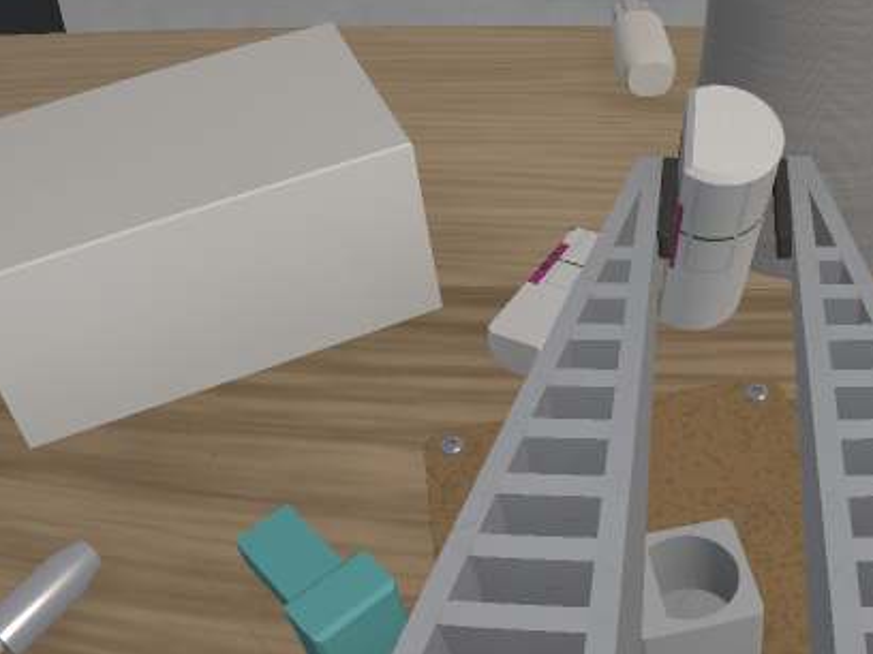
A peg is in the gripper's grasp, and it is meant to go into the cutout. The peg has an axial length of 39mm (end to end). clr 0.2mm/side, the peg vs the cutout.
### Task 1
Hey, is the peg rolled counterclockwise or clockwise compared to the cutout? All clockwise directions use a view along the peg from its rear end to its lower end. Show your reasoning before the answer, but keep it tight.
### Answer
Across its lower end, its midline runs from (656, 284) to (724, 290)
Matched to the cutout, that would run from (657, 292) to (723, 282)
So it's rolled about 15° clockwise
Answer: clockwise
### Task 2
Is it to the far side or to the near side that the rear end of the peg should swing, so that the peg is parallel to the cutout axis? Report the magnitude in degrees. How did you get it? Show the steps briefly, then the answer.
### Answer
If it were straight, the peg would be seen about 50° from end-on
It's seen about 30° from end-on
Its rear end leans 50 - 30 = 20° to the near side, so its lower end points to the far side
Answer: 20 deg to the far side
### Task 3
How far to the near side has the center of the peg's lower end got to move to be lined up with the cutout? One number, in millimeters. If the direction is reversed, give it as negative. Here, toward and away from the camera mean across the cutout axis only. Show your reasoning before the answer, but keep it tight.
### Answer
Lower end at (690, 287), cutout at (686, 576)
Gap along the axis ≈ 29.9 mm
Pushed straight in, it lands at (692, 423)
Its miss has a component of 152.4 px to the far side
Scale that way ≈ 4.86 px/mm
Offset = 152.4 / 4.86 = 31.4 mm
Answer: 31.4
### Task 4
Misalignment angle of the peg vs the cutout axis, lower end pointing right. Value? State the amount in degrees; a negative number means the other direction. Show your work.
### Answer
Lower end at (690, 287)
30 mm back along its center line: (713, 172)
If it were straight, that would be at (688, 115)
The difference has a component of 23.4 px right
At about 7.68 px/mm, that's 23.4 / 7.68 = 3.0 mm
Its rear end leans asin(3.0 / 30) = 6° that way, so its lower end points left
Answer: -6
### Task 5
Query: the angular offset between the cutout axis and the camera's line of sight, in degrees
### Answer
35
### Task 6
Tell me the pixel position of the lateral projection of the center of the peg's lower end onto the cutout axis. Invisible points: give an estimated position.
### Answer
(682, 444)
